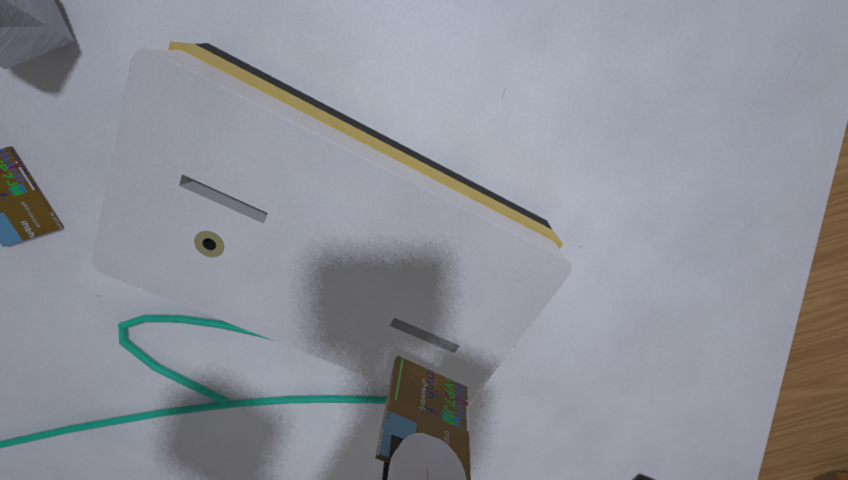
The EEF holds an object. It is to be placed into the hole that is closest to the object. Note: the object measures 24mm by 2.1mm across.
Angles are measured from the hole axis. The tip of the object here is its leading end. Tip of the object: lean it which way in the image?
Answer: Left

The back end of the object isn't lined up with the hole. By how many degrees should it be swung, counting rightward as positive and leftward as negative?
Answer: +4.1°

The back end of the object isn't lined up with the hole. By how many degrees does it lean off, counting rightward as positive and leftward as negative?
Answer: -4.1°

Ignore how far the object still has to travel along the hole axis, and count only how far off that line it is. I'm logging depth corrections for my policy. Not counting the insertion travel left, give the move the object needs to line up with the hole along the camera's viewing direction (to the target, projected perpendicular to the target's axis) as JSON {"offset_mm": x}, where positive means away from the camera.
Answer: {"offset_mm": 1}

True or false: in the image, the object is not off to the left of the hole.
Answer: True

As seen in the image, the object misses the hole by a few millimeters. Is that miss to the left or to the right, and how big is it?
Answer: To the right, 2 mm
